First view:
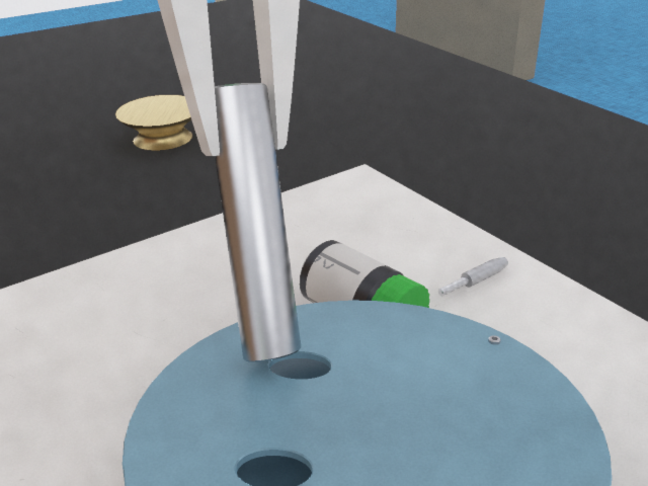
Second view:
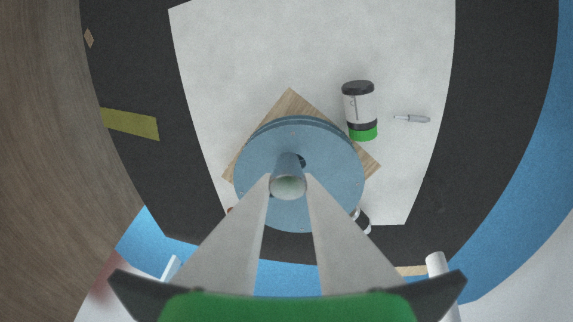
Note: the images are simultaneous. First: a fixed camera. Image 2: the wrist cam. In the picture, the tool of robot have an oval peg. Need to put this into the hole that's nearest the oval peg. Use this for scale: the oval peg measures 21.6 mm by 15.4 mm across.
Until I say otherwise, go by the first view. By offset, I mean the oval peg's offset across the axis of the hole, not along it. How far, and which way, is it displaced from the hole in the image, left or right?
9.5 mm left
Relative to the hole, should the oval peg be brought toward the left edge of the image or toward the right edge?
It should be brought toward the right edge.
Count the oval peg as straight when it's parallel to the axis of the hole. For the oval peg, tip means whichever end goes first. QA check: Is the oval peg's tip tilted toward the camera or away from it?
The tip is tilted 19° toward the camera.
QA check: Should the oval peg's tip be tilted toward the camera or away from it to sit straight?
The tip should be tilted 19° away from the camera.
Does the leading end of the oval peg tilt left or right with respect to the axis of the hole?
right
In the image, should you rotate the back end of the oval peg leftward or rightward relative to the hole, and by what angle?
Rightward, 5°
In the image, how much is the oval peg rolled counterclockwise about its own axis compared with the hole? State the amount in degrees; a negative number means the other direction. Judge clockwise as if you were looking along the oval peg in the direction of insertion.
39
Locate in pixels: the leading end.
[272, 354]
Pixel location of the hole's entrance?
[300, 364]
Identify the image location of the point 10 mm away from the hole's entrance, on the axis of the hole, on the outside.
[299, 340]
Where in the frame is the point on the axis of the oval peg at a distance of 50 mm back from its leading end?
[253, 213]
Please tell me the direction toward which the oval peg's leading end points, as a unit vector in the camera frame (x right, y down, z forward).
[0.12, 0.99, 0.10]
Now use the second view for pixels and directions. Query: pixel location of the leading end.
[287, 159]
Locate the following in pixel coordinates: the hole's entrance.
[296, 161]
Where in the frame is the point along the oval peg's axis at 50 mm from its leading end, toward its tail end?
[287, 170]
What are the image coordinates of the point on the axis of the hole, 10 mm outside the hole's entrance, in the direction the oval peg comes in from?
[295, 166]
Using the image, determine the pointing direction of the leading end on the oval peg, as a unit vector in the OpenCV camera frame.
[0.01, -0.18, 0.98]
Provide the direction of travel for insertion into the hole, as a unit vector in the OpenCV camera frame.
[0.08, -0.50, 0.86]
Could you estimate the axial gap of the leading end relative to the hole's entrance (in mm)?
4.7 mm
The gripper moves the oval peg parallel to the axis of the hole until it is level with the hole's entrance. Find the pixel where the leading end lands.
[288, 157]
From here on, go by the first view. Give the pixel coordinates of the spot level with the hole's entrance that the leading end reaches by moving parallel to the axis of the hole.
[273, 365]
